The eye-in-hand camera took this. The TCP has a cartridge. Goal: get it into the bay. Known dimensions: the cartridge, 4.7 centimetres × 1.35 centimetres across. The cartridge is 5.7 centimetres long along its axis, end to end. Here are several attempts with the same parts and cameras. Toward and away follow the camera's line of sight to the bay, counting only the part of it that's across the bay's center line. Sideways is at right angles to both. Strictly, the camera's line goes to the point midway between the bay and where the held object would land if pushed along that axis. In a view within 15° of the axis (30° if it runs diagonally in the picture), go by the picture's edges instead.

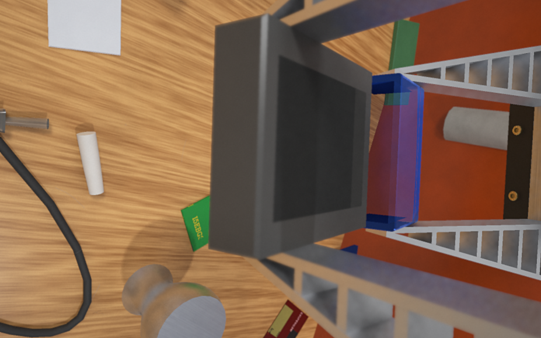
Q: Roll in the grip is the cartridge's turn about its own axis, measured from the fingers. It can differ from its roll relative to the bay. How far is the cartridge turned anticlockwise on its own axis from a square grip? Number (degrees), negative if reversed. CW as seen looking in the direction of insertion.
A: 0
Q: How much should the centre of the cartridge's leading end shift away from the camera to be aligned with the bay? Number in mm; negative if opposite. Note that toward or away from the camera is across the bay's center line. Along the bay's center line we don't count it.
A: 0.0
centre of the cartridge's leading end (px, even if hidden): (349, 150)
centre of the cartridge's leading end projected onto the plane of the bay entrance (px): (369, 152)

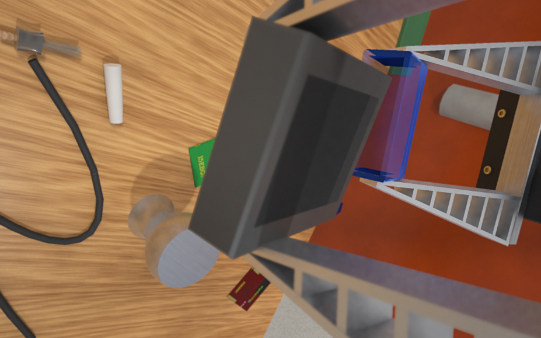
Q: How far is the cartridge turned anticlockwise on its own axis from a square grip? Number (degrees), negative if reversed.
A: -22
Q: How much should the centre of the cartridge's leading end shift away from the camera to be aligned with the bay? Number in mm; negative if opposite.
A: +8.2
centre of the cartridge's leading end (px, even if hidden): (343, 143)
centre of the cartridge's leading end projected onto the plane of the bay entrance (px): (386, 147)

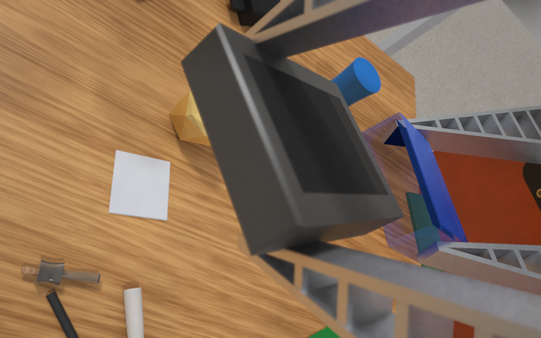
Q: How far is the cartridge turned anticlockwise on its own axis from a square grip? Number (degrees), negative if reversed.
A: +31
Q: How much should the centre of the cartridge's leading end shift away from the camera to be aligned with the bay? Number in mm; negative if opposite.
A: +8.8
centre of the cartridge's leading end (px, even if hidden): (351, 157)
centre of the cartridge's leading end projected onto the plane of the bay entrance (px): (402, 196)

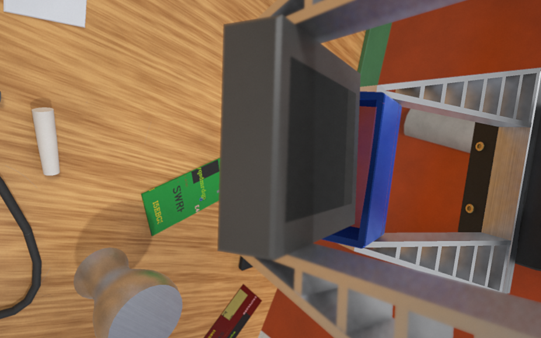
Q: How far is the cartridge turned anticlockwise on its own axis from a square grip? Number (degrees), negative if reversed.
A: 0
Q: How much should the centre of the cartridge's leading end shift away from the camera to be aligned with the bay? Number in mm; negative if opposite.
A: +0.9
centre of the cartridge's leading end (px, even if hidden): (337, 149)
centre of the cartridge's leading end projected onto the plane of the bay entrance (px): (349, 150)

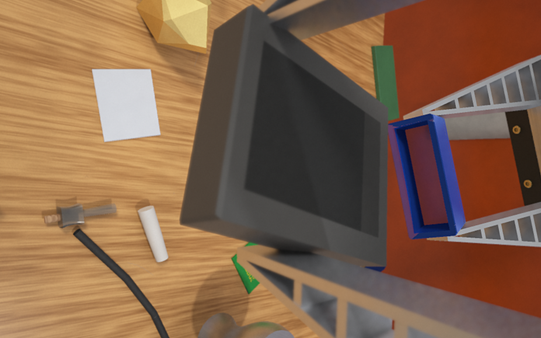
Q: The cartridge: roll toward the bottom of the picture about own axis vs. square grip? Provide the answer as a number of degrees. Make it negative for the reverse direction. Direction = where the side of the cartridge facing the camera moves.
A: -12
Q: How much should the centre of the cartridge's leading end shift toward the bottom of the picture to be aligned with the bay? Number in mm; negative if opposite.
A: +2.6
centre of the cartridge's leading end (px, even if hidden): (368, 185)
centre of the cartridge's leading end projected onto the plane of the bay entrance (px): (421, 172)

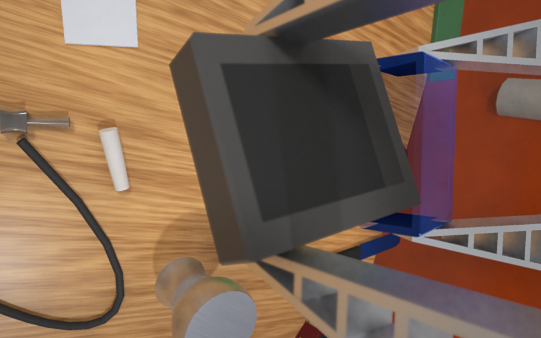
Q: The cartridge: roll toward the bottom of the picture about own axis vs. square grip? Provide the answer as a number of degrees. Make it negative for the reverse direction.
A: -16
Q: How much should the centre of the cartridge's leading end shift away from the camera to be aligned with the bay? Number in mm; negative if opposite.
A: 0.0
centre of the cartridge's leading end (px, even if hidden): (378, 128)
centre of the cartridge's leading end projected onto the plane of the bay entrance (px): (390, 129)

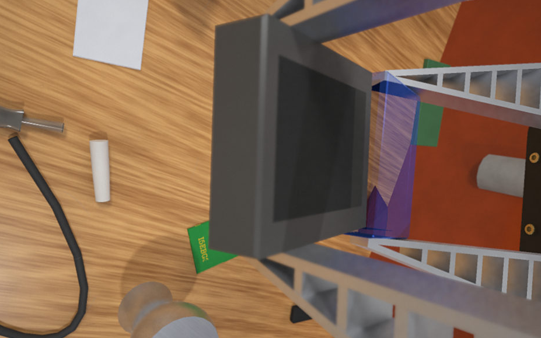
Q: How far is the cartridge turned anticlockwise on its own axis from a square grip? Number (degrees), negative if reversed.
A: 0
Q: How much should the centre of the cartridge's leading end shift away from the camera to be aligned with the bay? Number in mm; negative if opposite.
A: +2.3
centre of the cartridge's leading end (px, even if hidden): (349, 150)
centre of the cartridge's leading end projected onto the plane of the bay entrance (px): (358, 153)

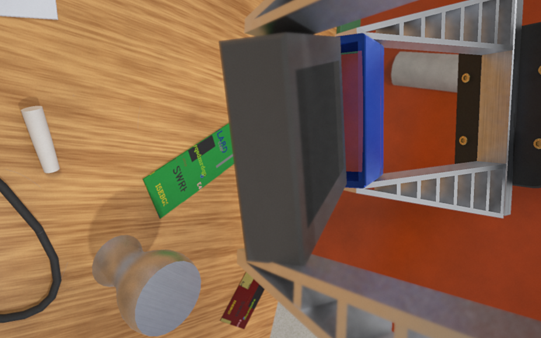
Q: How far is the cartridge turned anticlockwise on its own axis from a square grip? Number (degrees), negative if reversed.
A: +2
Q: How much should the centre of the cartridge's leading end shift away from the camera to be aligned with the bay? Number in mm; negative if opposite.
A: +0.2
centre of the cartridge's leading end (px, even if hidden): (323, 114)
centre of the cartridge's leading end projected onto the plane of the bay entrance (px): (337, 113)
